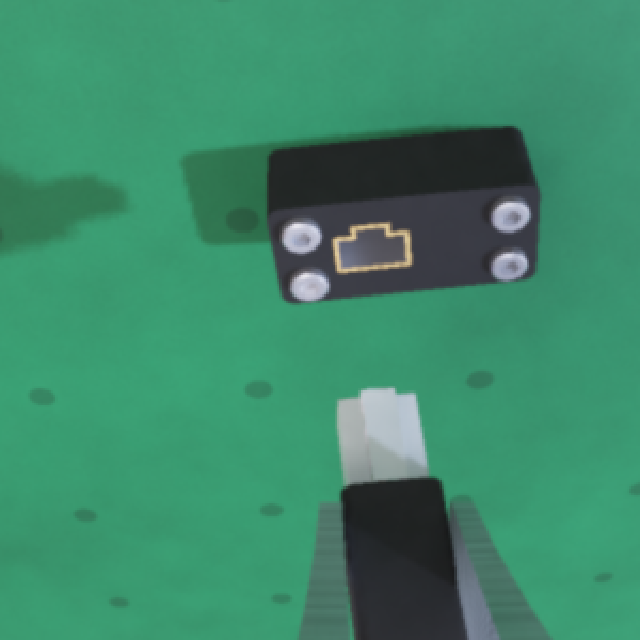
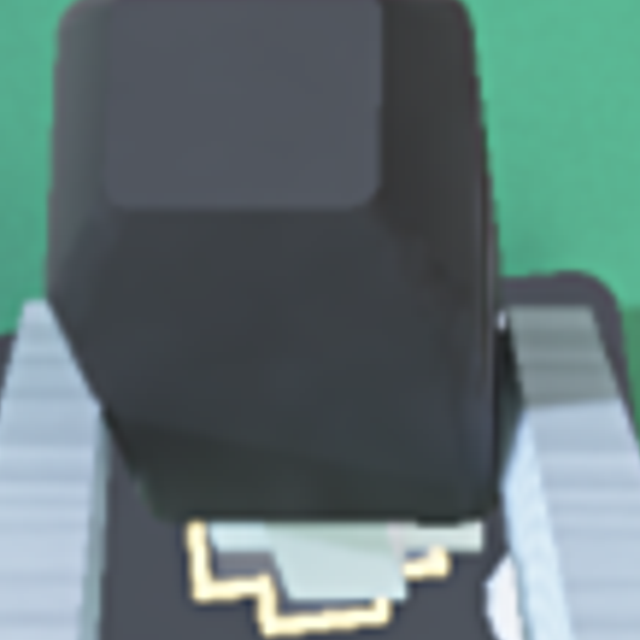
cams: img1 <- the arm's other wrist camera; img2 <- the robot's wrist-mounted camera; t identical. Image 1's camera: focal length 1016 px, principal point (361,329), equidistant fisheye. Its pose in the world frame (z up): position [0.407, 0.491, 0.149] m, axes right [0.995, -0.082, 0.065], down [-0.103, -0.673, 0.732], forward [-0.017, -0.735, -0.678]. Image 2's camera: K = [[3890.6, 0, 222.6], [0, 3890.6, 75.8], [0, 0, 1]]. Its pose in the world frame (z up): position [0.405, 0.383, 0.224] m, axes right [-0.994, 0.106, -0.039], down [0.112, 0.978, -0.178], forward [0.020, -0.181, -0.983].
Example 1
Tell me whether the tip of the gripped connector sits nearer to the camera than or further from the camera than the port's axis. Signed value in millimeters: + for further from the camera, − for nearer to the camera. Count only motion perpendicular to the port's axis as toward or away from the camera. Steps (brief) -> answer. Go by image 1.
Leading end at (375,405), port at (372,251)
Gap along the axis ≈ 35.5 mm
Pushed straight in, it lands at (360,247)
Its miss has a component of 5.3 px nearer to the camera
Scale that way ≈ 4.16 px/mm
Offset = 5.3 / 4.16 = 1.3 mm
=> -1.3
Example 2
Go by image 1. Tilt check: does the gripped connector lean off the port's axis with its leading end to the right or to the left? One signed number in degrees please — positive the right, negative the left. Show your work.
Leading end at (375,405)
30 mm back along its center line: (402,593)
If it were straight, that would be at (391,579)
The difference has a component of 10.1 px to the right
At about 7.31 px/mm, that's 10.1 / 7.31 = 1.4 mm
Its rear end leans asin(1.4 / 30) = 3° that way, so its leading end points to the left
=> -3
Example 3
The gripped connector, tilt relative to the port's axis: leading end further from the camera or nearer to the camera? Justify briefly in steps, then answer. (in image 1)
Leading end at (375,405)
30 mm back along its center line: (402,593)
If it were straight, that would be at (391,579)
The difference has a component of 19.2 px further from the camera
At about 3.4 px/mm, that's 19.2 / 3.4 = 5.6 mm
Its rear end leans asin(5.6 / 30) = 11° that way, so its leading end points nearer to the camera
=> Nearer
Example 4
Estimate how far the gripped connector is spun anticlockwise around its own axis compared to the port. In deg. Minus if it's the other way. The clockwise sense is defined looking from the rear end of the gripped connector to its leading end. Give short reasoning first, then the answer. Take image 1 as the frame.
Across its leading end, its midline runs from (337,408) to (412,402)
Matched to the port, that would run from (337,411) to (412,400)
So it's rolled about 7° clockwise
=> -7
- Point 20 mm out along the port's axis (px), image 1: (381,335)
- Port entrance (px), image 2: (313,507)
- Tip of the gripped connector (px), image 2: (350,475)
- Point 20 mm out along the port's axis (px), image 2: (306,478)
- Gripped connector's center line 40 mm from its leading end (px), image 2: (265,175)
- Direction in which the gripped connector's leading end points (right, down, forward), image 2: [0.10, 0.35, 0.93]
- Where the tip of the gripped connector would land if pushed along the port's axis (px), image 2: (355,527)
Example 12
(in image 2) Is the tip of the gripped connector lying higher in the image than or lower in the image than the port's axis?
Lower
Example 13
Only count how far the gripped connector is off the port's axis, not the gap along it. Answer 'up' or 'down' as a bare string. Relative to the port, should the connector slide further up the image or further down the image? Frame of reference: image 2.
up
